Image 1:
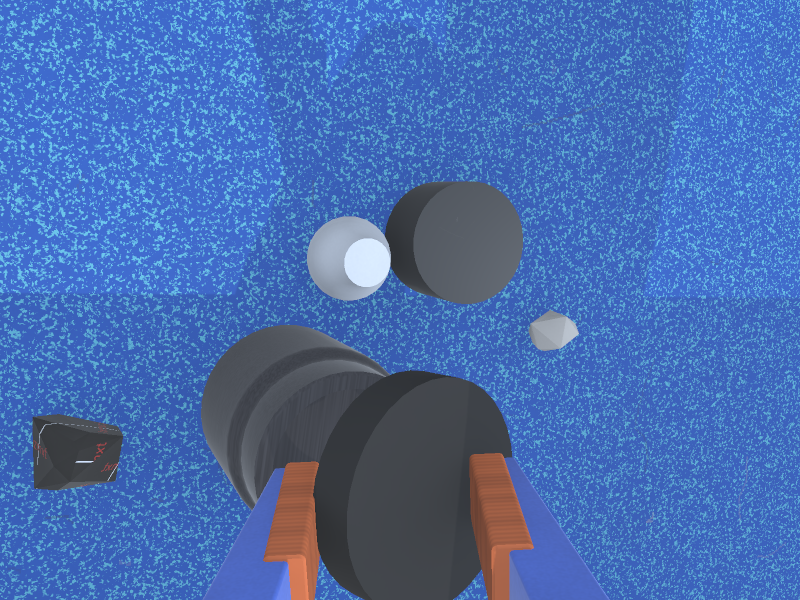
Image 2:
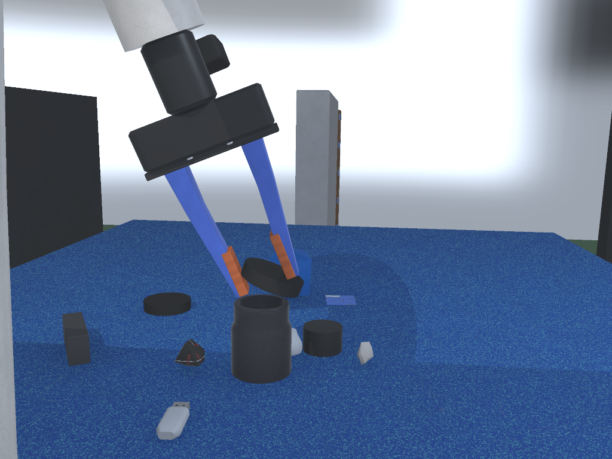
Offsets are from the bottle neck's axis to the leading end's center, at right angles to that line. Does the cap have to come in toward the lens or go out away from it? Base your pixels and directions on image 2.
out
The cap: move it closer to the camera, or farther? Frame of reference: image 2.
Farther
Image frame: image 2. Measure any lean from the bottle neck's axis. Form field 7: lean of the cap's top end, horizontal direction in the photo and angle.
Right, 21°
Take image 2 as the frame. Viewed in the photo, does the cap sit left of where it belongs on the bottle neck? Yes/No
No
